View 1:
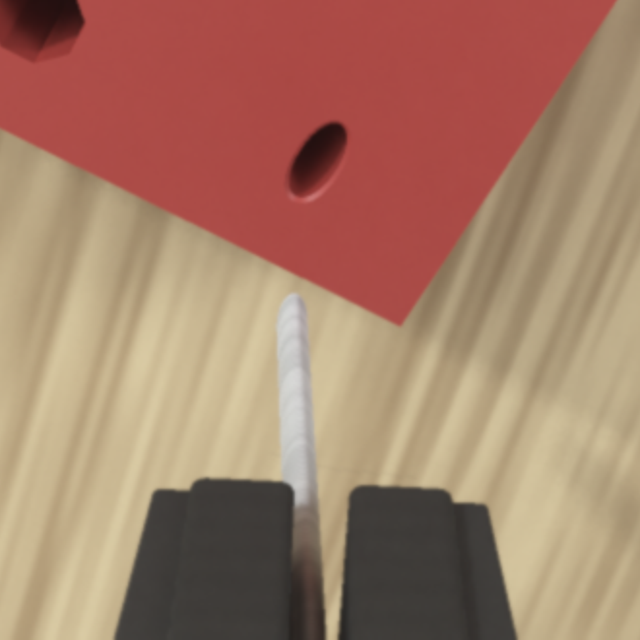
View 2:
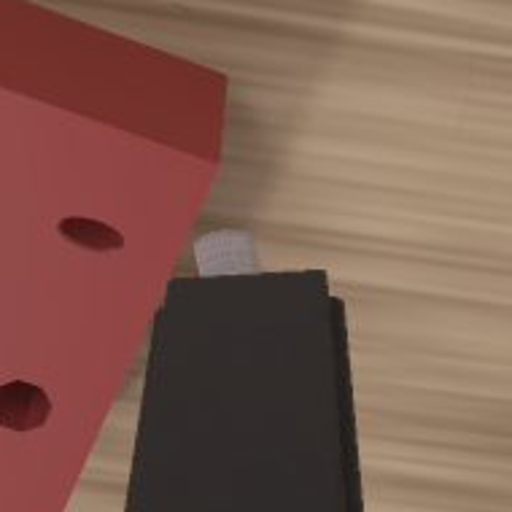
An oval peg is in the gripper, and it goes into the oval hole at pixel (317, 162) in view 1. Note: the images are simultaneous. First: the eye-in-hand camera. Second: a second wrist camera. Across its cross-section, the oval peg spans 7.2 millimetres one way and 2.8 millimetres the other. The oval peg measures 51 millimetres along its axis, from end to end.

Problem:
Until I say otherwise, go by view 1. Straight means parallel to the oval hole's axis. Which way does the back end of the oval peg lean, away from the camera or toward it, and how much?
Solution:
Away from the camera, 10 degrees.
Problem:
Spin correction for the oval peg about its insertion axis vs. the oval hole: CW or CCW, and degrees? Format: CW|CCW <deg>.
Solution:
CW 26
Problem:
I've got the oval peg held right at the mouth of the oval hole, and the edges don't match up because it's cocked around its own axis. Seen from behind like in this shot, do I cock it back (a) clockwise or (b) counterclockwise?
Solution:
a
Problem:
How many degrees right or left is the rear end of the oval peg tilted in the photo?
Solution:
4° right.
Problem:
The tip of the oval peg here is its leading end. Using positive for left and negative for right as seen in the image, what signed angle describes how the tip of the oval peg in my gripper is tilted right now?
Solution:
4°
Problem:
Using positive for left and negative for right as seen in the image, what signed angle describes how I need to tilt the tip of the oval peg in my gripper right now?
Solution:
-4°
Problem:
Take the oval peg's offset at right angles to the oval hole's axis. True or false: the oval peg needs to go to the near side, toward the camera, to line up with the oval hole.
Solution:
True
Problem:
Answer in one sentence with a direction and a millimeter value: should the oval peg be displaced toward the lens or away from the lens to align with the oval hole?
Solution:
It should be displaced 16.1 mm toward the lens.
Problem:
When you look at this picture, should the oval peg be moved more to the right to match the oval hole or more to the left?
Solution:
right
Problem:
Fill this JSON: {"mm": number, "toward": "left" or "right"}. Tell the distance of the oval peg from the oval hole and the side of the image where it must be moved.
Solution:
{"mm": 1.7, "toward": "right"}
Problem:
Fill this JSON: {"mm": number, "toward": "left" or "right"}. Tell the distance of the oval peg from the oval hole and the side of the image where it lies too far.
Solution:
{"mm": 1.7, "toward": "left"}
